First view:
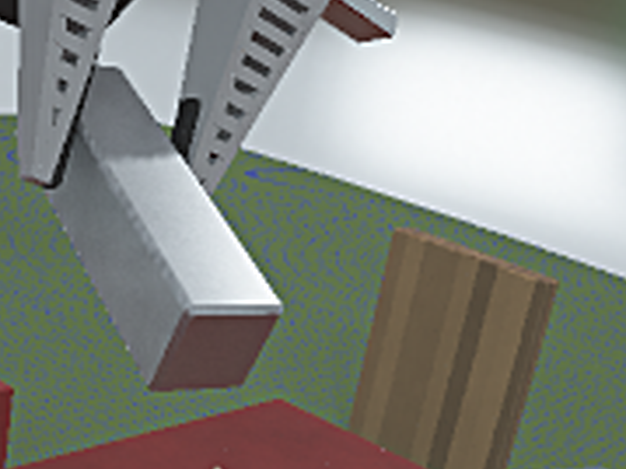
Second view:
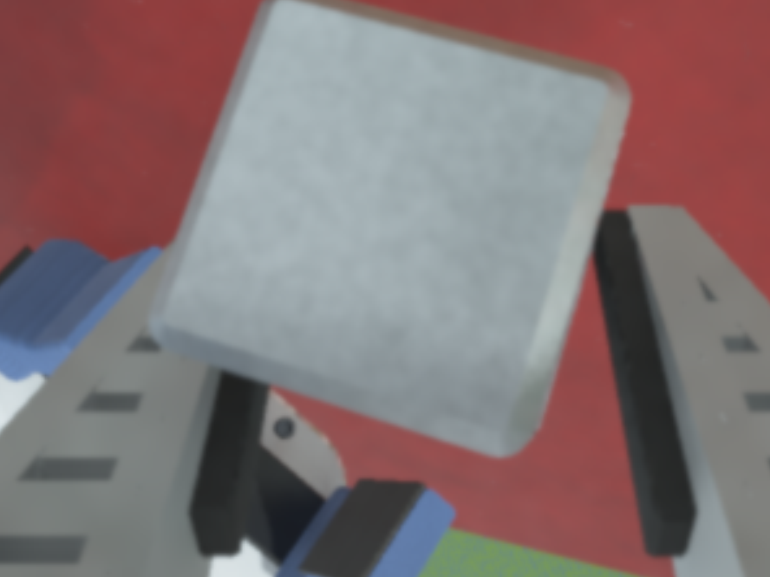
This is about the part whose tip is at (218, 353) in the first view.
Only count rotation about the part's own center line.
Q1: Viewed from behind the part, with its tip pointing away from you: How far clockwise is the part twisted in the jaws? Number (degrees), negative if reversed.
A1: 17.6
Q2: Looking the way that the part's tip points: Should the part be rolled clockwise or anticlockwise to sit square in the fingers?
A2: Anticlockwise
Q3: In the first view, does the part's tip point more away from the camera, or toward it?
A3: Toward
